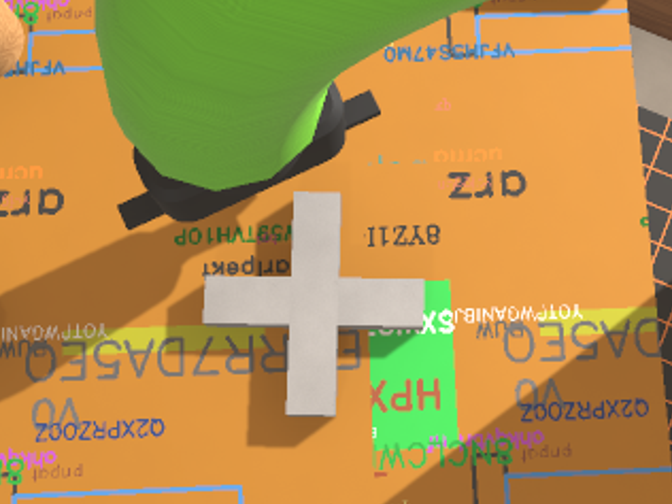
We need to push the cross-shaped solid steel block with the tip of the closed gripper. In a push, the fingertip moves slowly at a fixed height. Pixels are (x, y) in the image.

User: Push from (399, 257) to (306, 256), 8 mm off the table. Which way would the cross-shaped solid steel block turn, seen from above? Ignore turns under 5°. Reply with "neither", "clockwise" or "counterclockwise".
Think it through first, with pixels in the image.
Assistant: In the image, it goes mostly left.
The center of mass is at (314, 303).
The push's line passes above the center of mass.
Pushing left, above the center of mass, turns it counterclockwise.
Answer: counterclockwise
